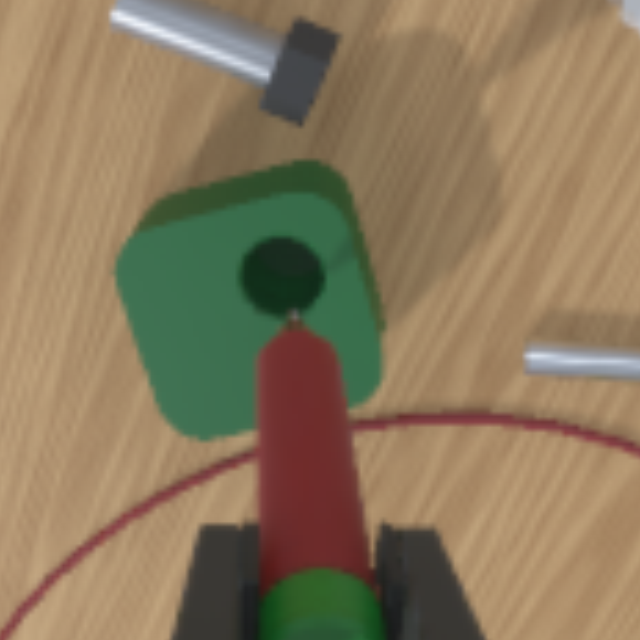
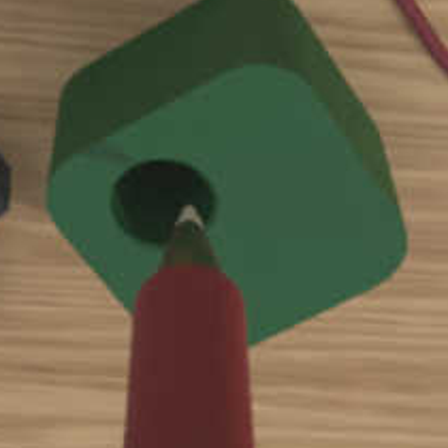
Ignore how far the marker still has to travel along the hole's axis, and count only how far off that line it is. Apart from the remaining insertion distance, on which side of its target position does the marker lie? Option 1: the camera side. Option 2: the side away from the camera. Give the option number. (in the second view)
1
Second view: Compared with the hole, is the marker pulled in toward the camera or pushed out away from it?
Pulled in
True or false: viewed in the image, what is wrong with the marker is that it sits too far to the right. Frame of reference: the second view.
True
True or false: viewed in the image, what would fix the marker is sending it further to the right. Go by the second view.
False
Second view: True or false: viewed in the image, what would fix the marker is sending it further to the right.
False
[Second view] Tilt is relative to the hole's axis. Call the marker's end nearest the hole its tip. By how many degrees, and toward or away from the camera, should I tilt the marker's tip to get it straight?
6 degrees, toward the camera.
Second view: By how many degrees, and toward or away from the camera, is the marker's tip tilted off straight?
6 degrees, away from the camera.
